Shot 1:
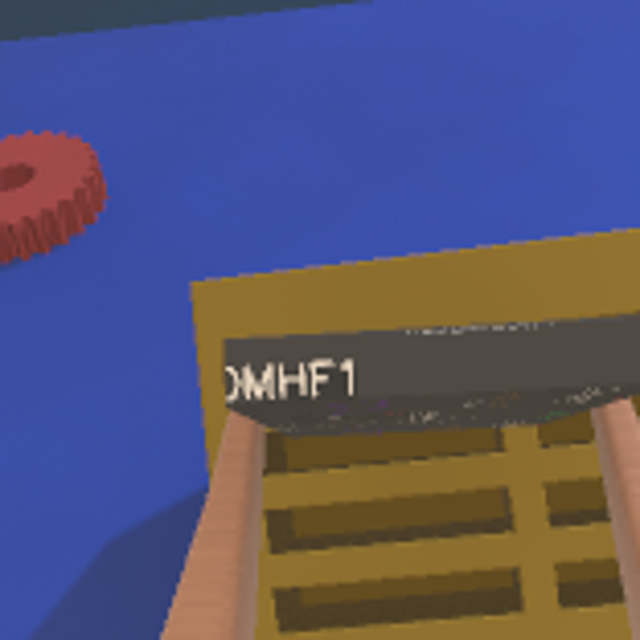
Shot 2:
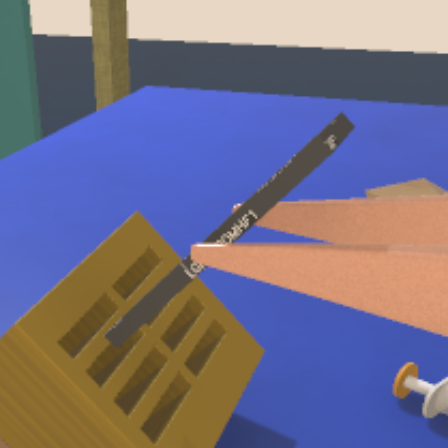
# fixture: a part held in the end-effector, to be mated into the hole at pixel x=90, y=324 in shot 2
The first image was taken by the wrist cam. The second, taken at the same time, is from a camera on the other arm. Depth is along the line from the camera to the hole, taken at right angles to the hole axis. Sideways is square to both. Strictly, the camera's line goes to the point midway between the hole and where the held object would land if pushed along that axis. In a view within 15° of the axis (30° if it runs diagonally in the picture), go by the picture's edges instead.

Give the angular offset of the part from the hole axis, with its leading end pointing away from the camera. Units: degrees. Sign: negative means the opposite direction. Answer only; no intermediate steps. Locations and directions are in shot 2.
-3

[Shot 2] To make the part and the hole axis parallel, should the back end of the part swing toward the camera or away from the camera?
toward

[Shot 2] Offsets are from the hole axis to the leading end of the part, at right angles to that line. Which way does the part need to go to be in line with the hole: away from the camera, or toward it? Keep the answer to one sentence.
It needs to go toward the camera.

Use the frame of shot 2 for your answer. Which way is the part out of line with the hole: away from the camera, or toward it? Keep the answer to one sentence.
It is out of line away from the camera.

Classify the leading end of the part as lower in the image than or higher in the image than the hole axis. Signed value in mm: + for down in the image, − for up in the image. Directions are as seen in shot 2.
6.8

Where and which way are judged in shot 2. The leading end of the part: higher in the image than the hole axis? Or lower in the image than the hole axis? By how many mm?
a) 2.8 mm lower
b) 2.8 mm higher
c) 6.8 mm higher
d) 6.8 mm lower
d

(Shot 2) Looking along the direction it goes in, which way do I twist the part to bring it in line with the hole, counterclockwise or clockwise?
Twist it 3° counterclockwise.

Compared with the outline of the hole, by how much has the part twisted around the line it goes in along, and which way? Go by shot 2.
Clockwise, 3°.
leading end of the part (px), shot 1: (412, 411)
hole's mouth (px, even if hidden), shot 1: (369, 364)
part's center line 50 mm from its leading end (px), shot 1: (429, 385)
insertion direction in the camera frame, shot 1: [0.13, 0.10, 0.99]
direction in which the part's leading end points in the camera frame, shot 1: [0.07, 0.14, 0.99]
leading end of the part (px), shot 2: (131, 320)
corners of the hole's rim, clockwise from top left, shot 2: (106, 292), (120, 307), (73, 359), (58, 342)
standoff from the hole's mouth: 7.2 mm
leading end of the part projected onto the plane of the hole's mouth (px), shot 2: (115, 334)
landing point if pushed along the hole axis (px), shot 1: (414, 412)

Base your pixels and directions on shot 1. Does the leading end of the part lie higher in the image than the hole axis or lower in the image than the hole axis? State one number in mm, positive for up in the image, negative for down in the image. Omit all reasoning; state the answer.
-6.6

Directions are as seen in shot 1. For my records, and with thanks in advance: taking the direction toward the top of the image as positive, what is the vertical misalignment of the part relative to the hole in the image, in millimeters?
-6.6 mm

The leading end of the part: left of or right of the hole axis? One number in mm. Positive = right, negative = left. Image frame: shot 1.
6.0

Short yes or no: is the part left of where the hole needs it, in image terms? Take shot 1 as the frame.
No
